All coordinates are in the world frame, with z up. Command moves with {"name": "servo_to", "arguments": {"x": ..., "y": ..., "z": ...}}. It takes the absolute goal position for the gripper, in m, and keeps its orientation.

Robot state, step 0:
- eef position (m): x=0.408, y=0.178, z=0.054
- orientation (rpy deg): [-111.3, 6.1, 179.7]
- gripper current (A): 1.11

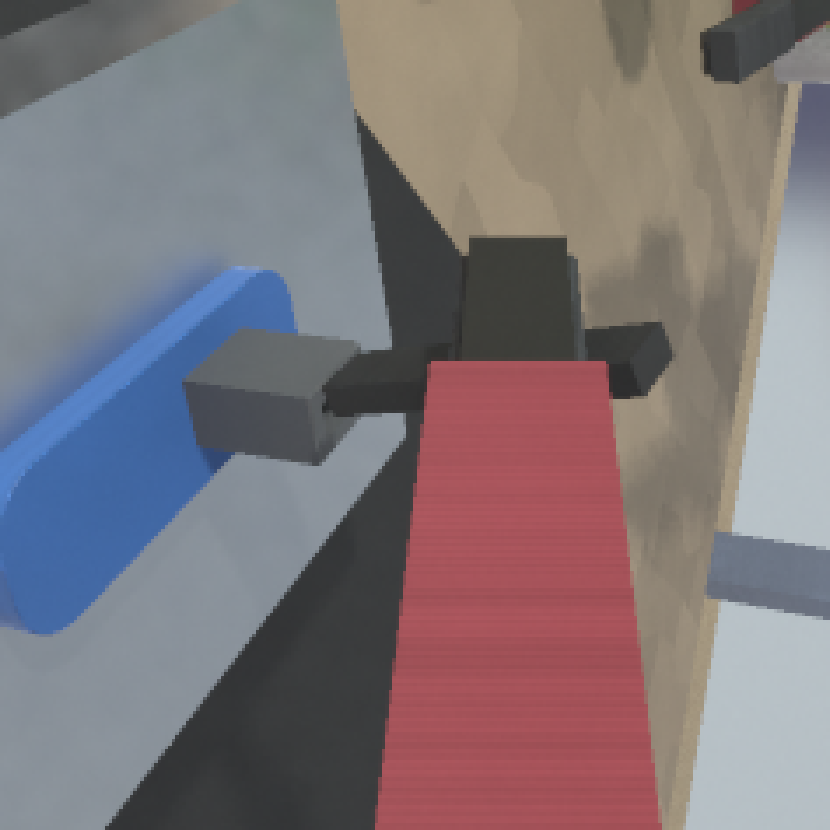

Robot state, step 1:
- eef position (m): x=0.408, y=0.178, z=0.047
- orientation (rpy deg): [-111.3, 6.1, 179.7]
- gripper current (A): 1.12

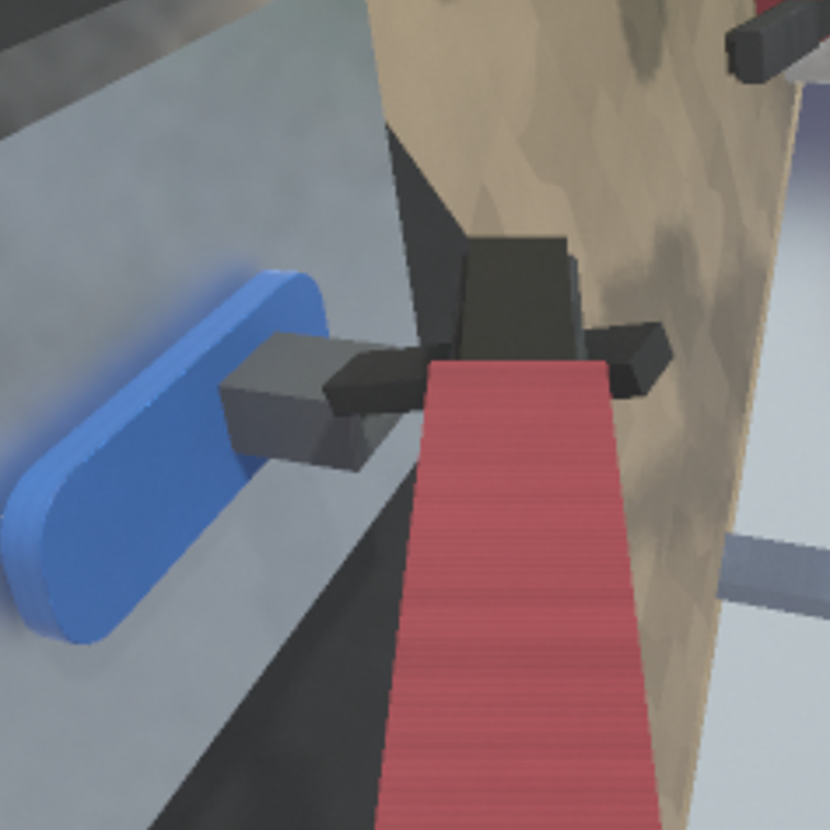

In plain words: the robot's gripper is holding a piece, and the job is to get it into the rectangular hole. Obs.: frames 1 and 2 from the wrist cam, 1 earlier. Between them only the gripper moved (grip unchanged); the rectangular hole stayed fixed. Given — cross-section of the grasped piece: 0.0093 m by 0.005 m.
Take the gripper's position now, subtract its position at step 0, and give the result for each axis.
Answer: x=0.000, y=0.000, z=-0.007
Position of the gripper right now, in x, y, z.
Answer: x=0.408, y=0.178, z=0.047
